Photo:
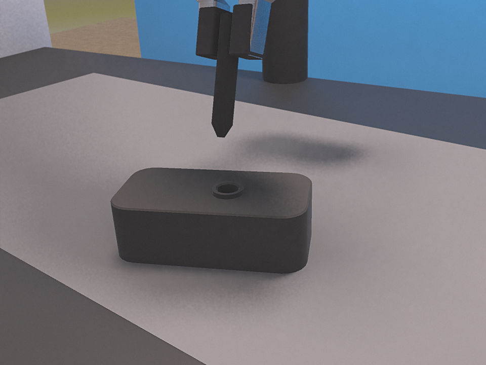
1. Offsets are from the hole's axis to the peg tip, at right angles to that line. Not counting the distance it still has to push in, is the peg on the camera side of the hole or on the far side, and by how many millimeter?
On the camera side, 2.5 mm.
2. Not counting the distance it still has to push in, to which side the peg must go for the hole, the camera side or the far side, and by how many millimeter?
To the far side, 2.5 mm.
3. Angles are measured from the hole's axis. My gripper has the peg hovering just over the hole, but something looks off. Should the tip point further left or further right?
Further right.
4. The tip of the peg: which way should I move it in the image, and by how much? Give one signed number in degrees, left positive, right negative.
-9°
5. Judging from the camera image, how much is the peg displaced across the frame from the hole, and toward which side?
1.8 mm toward the left
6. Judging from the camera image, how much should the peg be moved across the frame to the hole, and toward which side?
1.8 mm toward the right
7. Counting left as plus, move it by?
-1.8 mm
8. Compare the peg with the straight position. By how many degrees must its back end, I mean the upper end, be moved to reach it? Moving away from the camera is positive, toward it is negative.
-20°
